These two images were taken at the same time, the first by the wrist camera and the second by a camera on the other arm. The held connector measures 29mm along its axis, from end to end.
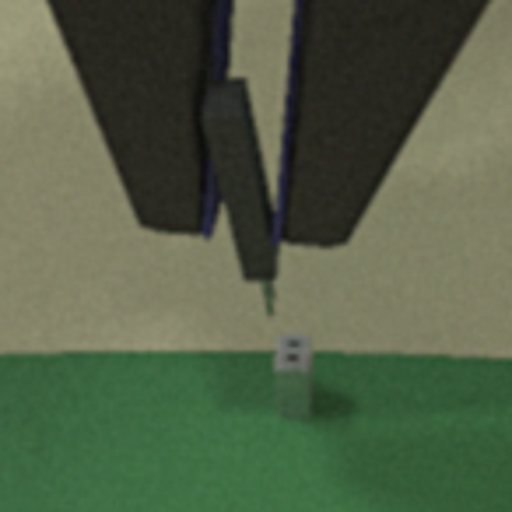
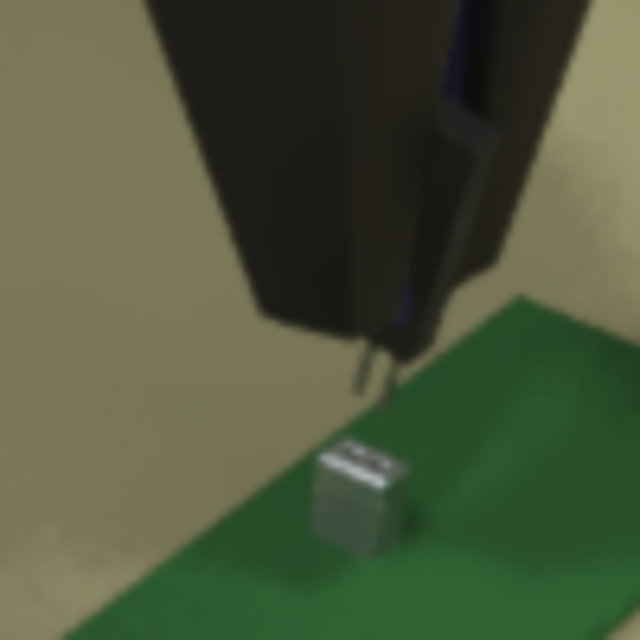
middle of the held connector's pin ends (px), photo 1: [272, 305]
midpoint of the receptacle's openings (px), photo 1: [293, 350]
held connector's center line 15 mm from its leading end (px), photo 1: [249, 205]
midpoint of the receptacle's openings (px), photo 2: [364, 458]
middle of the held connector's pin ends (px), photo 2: [369, 400]
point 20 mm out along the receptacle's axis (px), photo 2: [395, 242]
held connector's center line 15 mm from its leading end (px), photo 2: [413, 260]
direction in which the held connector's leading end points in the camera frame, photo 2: [-0.20, 0.62, 0.76]
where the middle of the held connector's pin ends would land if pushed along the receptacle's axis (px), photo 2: [359, 473]
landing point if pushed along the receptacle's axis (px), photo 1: [274, 354]

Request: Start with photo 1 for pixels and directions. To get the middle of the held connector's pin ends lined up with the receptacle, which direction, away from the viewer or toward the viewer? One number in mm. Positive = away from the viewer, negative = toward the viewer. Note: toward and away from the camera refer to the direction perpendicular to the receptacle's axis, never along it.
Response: +1

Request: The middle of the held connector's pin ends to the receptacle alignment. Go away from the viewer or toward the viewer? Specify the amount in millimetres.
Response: 1 mm away

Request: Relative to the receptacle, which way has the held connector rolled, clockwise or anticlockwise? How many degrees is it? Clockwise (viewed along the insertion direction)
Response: Hard to tell from this view: probably between 11° clockwise and 28° anticlockwise. I'd look again from closer, or from another side.

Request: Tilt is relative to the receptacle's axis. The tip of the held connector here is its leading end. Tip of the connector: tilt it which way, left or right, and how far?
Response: 7° to the left

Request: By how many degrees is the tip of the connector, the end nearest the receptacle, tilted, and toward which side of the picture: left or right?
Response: 7° to the right

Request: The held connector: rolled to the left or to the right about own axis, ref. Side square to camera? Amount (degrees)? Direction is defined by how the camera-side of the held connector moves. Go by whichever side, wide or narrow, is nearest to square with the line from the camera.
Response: Can't tell exactly from this view: probably between 33° left and 14° right. A closer look or another angle would help.

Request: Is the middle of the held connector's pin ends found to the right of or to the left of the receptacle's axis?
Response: left

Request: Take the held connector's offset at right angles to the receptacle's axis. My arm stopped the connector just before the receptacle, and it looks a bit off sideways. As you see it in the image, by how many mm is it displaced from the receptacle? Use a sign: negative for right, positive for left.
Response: +2 mm

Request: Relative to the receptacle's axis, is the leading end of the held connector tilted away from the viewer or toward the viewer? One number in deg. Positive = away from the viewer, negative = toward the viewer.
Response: +11
